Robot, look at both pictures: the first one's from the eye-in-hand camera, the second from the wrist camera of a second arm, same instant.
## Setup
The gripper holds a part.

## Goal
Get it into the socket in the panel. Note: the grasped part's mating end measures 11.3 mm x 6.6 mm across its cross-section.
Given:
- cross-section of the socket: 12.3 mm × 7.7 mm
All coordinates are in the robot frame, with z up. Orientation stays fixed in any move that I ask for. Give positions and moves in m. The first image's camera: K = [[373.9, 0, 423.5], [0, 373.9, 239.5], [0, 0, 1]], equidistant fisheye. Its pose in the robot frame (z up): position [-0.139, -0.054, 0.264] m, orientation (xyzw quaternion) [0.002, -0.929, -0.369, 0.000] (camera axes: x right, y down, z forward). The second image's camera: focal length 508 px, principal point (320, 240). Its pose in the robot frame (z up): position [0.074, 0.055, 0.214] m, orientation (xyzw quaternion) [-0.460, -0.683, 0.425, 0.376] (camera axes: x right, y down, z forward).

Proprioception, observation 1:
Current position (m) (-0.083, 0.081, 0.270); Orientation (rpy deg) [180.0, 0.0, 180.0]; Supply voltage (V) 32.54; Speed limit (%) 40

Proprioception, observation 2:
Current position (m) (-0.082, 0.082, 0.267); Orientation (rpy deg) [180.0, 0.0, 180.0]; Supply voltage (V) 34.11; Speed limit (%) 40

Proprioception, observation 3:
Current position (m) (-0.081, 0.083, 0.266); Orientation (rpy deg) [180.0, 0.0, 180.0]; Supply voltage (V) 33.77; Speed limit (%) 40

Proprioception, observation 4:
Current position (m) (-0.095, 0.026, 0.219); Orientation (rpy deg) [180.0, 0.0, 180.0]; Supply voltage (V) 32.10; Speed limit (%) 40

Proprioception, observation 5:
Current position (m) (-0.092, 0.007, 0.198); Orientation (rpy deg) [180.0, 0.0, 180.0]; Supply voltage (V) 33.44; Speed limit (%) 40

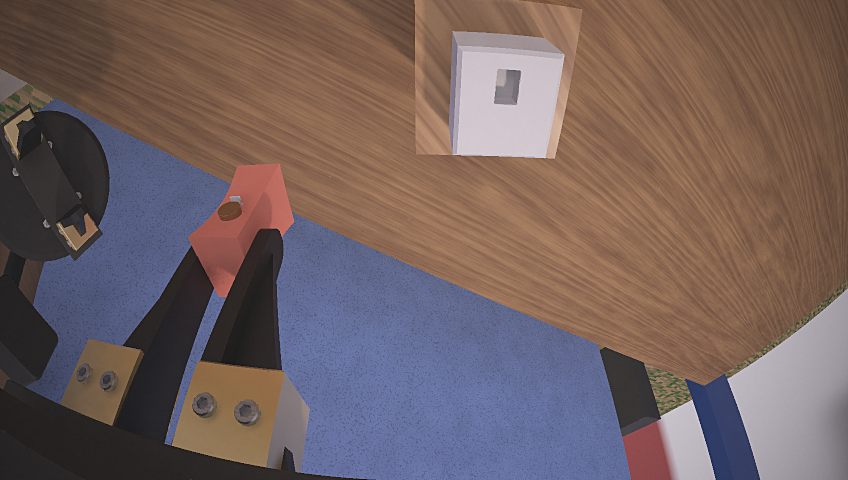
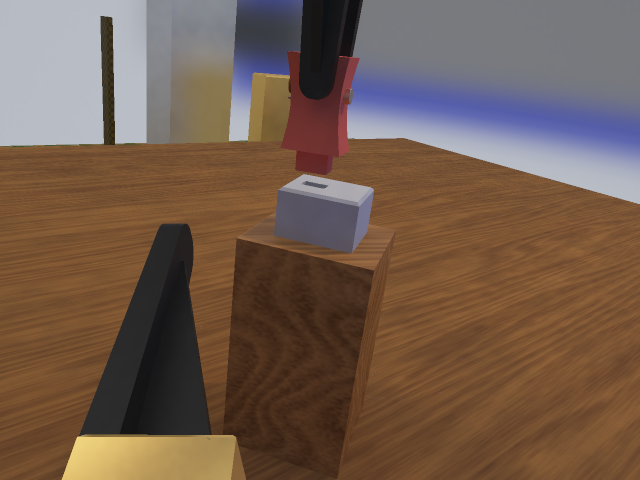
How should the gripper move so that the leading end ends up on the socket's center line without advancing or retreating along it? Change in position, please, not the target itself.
(-0.073, -0.020, 0.000)
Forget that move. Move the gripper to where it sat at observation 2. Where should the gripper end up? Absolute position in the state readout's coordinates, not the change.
(-0.082, 0.082, 0.267)
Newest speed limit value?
40%
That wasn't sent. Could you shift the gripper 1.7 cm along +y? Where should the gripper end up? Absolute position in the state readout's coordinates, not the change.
(-0.092, 0.024, 0.198)
